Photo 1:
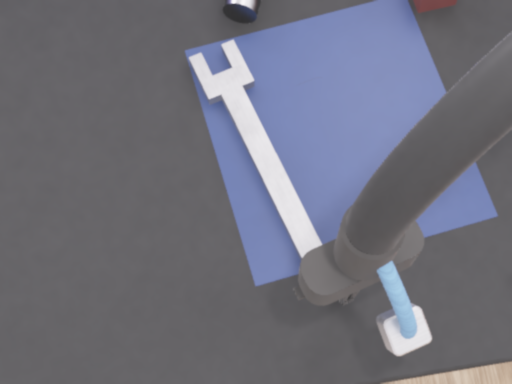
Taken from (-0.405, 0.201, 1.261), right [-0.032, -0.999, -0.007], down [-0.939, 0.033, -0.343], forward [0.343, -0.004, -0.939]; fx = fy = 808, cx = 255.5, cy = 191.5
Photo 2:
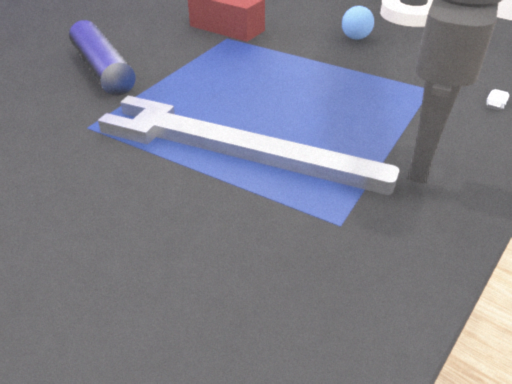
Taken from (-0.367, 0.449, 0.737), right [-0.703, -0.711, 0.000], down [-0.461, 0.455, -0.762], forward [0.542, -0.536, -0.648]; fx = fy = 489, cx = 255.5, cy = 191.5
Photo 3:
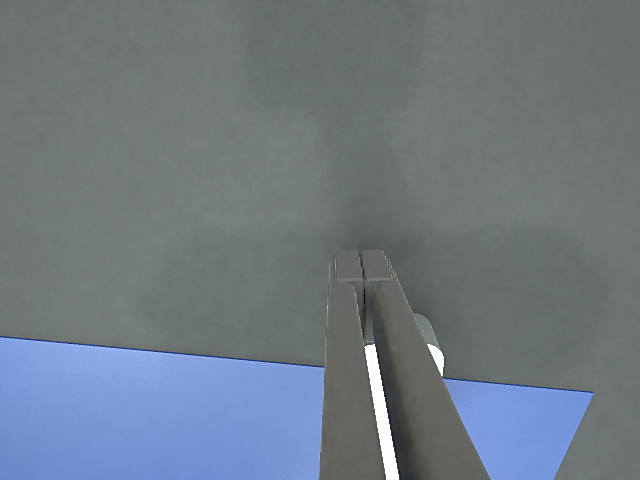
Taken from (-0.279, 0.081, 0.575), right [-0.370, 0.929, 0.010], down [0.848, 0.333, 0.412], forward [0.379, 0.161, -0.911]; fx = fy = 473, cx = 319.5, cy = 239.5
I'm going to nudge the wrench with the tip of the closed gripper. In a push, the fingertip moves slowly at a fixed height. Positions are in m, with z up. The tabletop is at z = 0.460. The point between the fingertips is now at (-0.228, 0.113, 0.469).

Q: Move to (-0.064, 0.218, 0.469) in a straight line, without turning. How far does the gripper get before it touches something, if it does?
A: About 0.009 m
